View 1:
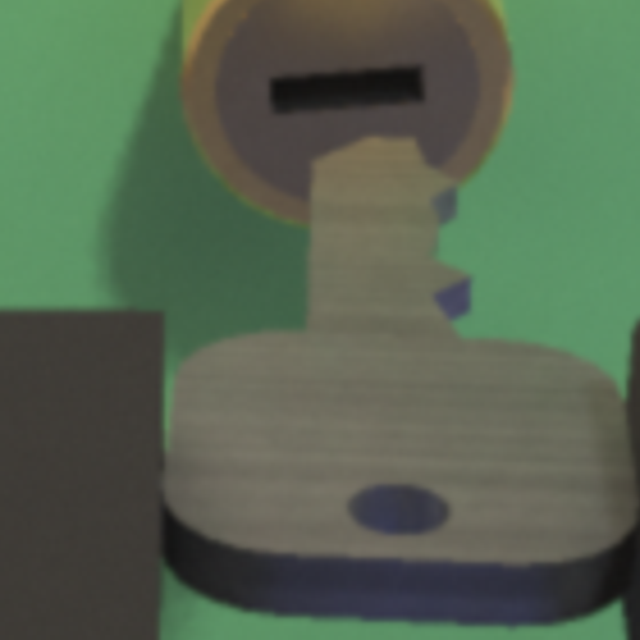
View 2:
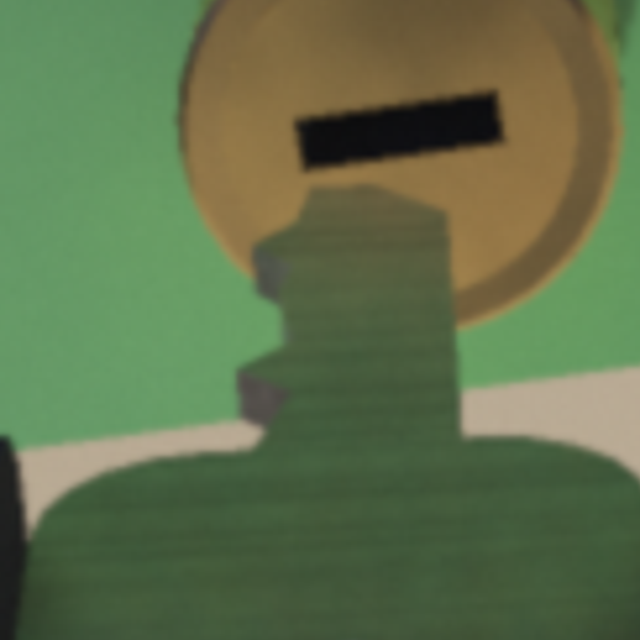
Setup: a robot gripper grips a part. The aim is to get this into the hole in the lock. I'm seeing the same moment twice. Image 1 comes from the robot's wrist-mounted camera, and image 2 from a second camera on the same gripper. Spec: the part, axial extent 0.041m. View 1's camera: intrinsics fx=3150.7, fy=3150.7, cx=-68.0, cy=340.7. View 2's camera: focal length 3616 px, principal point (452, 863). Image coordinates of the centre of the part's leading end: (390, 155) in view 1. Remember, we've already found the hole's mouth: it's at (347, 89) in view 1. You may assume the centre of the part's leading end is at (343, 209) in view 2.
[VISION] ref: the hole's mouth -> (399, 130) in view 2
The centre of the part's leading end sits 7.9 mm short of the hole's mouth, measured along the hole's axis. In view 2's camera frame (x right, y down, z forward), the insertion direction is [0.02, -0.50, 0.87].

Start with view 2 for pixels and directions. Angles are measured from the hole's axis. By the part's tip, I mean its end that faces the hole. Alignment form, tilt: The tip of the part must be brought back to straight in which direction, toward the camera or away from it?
The tip must be brought back 2° away from the camera.
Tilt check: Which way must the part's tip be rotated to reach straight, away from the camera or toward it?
The tip must be rotated 2° away from the camera.
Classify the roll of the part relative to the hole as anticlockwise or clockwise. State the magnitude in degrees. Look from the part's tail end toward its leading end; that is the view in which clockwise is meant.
6° clockwise
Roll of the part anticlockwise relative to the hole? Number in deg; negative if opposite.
-6
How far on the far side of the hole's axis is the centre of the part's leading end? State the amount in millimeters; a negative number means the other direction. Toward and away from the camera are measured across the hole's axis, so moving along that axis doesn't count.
0.5
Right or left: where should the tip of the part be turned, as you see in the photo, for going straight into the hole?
right
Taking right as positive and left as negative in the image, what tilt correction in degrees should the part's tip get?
3°
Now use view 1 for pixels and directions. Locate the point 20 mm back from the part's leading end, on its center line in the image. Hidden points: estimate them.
(393, 340)
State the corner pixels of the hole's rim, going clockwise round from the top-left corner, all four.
(268, 77), (423, 64), (425, 102), (271, 114)
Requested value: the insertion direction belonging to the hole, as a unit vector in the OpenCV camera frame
[0.08, -0.50, 0.86]
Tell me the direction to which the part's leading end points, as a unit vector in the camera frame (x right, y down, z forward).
[0.12, -0.46, 0.88]
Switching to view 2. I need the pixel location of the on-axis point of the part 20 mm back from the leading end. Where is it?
(344, 453)
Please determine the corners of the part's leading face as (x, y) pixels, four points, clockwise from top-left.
(310, 187), (372, 183), (375, 231), (313, 234)
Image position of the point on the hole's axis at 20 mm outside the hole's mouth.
(380, 324)
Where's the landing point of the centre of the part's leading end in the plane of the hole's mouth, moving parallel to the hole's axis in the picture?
(352, 138)
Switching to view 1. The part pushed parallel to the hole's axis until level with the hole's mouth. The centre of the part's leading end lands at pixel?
(382, 86)
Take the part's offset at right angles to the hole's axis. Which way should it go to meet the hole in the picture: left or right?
Left
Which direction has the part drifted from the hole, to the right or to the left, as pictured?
It has drifted to the right.
